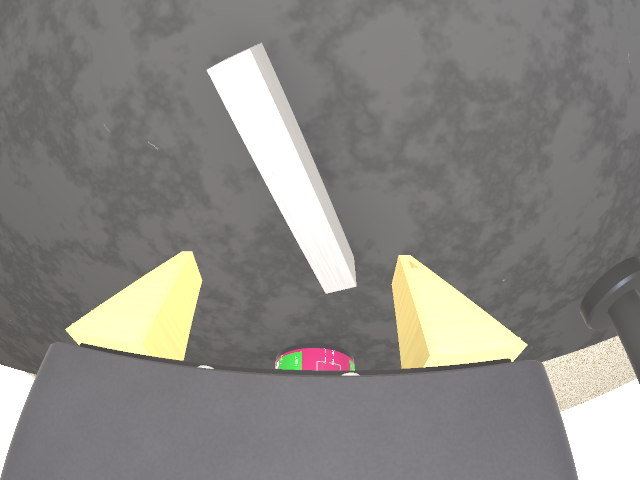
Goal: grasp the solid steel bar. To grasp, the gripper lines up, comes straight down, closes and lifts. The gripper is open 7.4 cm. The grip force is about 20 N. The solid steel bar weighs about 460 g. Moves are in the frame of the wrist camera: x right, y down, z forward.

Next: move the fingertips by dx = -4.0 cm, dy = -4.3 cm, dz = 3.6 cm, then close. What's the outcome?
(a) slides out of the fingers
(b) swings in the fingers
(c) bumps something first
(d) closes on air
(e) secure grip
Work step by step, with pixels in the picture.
Open fingertips: [155, 176] and [293, 172]
Their height above the table: 0.8 cm
Way in: a finger hits the solid steel bar at [300, 204].
Answer: c
